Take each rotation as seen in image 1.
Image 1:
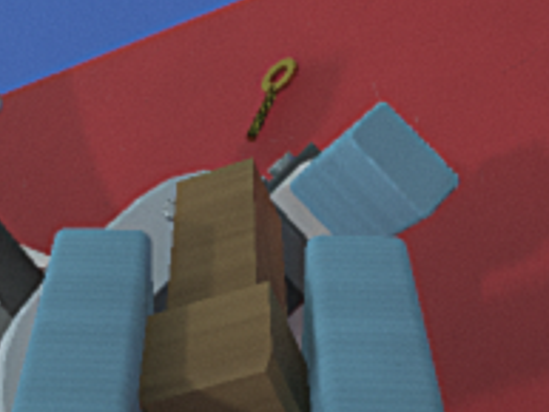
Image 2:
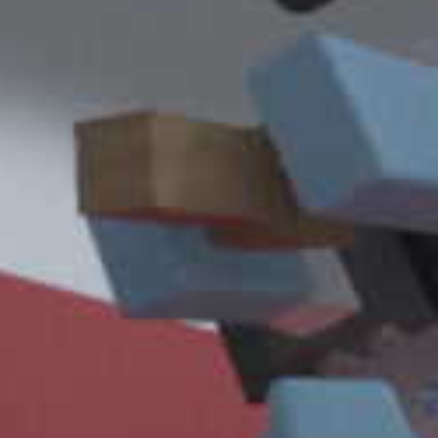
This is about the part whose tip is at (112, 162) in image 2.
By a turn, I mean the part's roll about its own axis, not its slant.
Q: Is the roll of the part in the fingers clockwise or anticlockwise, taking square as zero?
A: Anticlockwise

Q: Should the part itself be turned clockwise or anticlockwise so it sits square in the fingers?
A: Clockwise

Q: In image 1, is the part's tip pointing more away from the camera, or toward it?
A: Away
